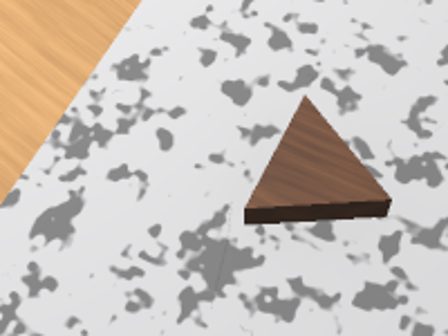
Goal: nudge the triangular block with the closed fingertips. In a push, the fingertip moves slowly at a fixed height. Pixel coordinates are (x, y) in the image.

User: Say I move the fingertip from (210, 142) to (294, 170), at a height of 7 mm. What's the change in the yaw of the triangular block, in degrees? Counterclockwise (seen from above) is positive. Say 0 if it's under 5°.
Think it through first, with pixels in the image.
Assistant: In the image, it goes mostly right.
The center of mass is at (312, 175).
The push's line passes through the center of mass.
Pushing right, through the center of mass, slides it with almost no turn.
Answer: 0
